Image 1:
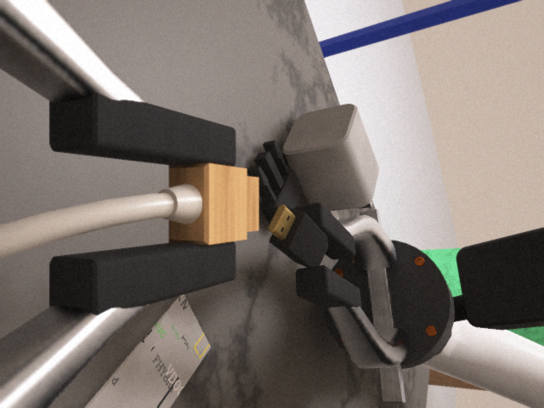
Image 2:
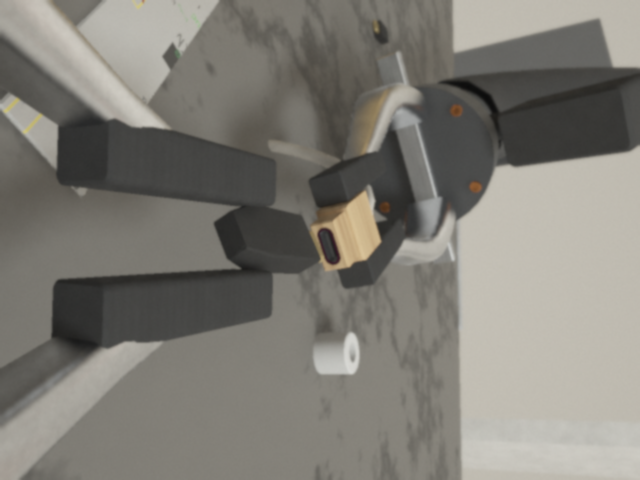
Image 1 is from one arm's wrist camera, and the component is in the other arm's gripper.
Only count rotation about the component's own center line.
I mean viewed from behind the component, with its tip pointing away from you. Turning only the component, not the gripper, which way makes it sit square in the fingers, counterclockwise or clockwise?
Clockwise
